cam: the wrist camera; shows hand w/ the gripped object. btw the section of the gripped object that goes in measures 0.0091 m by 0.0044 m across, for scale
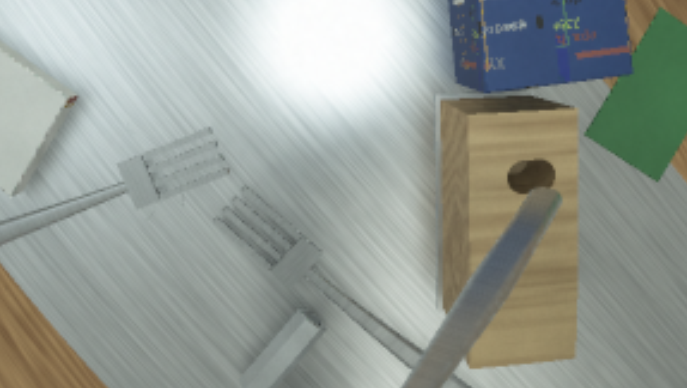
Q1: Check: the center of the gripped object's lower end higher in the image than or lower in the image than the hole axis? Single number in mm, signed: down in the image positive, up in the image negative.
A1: 0.6
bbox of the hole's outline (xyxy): [507, 159, 555, 193]
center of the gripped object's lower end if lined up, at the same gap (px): (552,190)
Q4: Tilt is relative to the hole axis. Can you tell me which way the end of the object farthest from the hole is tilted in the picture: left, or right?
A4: Left
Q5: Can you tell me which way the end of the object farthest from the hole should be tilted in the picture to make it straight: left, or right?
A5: Right
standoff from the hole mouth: 23.2 mm
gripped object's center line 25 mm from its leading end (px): (526,228)
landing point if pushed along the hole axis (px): (528,178)
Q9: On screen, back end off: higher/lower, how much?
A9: Lower, 9°
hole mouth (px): (531,176)
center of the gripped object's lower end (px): (548,192)
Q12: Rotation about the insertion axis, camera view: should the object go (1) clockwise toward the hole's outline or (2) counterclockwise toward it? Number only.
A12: 2
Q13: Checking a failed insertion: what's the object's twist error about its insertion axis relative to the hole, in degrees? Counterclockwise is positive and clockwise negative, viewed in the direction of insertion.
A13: -12°
